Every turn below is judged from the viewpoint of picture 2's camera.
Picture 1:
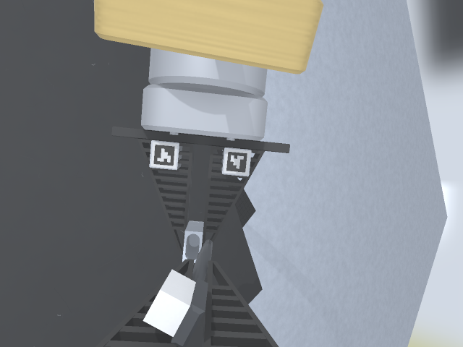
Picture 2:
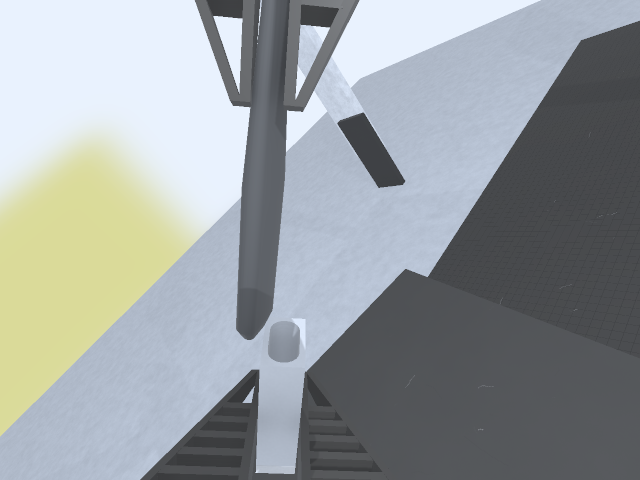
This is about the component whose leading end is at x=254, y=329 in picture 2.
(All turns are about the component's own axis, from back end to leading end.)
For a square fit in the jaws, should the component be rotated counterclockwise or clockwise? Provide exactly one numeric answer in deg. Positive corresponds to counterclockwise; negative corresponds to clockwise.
+23.7

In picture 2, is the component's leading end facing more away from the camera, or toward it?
Away
